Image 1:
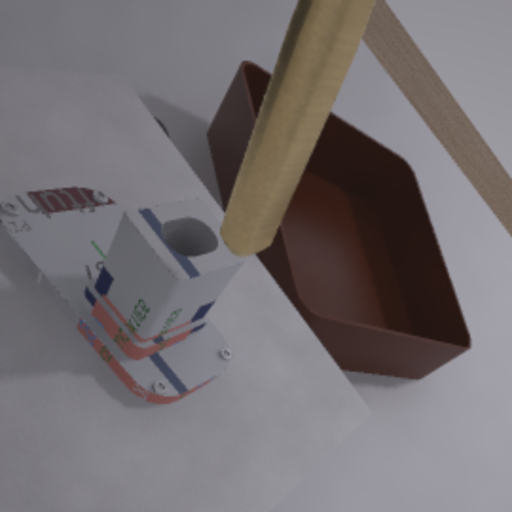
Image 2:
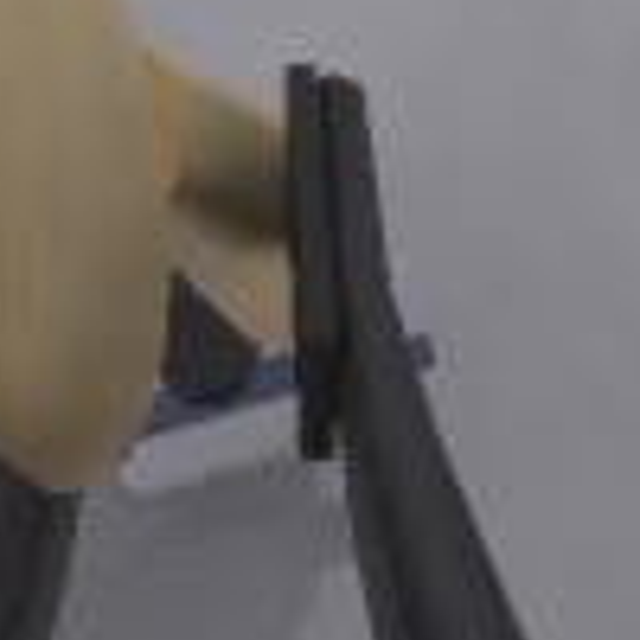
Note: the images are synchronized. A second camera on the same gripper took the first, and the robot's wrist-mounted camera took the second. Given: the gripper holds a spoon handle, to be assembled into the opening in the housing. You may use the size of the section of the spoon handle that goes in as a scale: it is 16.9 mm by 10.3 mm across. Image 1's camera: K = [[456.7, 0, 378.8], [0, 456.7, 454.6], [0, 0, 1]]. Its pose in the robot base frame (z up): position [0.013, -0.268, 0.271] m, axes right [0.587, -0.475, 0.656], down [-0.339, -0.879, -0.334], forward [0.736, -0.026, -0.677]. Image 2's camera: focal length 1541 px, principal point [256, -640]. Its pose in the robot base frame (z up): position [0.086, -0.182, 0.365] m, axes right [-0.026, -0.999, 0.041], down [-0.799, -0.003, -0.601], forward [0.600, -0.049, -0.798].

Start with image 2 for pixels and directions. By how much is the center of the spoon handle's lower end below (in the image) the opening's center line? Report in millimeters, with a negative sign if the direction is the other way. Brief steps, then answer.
Leading end at [344, 269], opening at [200, 307]
Gap along the axis ≈ 15.8 mm
Pushed straight in, it lands at [332, 287]
Its miss has a component of 21.4 px toward the top of the picture
Scale that way ≈ 10.2 px/mm
Offset = 21.4 / 10.2 = 2.1 mm
So: -2.1
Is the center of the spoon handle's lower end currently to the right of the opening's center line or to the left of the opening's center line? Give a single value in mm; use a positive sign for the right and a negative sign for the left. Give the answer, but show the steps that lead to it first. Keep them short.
Leading end at [344, 269], opening at [200, 307]
Gap along the axis ≈ 15.8 mm
Pushed straight in, it lands at [332, 287]
Its miss has a component of 131.9 px to the right
Scale that way ≈ 8.75 px/mm
Offset = 131.9 / 8.75 = 15.1 mm
So: 15.1
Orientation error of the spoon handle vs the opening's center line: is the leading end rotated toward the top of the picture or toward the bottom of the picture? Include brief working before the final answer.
Leading end at [344, 269]
50 mm back along its center line: [283, 229]
If it were straight, that would be at [398, 188]
The difference has a component of 39.2 px toward the bottom of the picture
At about 14.09 px/mm, that's 39.2 / 14.09 = 2.8 mm
Its upper end leans asin(2.8 / 50) = 3° that way, so its leading end points toward the top of the picture
So: Up
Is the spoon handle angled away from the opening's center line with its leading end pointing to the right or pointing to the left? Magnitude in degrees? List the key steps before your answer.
Leading end at [344, 269]
50 mm back along its center line: [283, 229]
If it were straight, that would be at [398, 188]
The difference has a component of 115.0 px to the left
At about 12.43 px/mm, that's 115.0 / 12.43 = 9.3 mm
Its upper end leans asin(9.3 / 50) = 11° that way, so its leading end points to the right
So: Right, 11°
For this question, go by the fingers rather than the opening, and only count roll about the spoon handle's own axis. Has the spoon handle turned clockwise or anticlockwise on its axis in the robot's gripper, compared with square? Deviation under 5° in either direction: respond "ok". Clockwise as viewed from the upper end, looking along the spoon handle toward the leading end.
Anticlockwise
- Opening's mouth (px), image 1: [190, 236]
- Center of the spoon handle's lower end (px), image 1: [242, 247]
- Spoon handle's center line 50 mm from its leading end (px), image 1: [316, 59]
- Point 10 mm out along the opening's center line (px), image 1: [203, 214]
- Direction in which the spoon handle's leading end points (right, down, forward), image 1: [-0.53, 0.47, 0.71]
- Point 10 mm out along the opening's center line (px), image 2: [201, 297]
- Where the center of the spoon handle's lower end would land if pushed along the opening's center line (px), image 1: [219, 280]
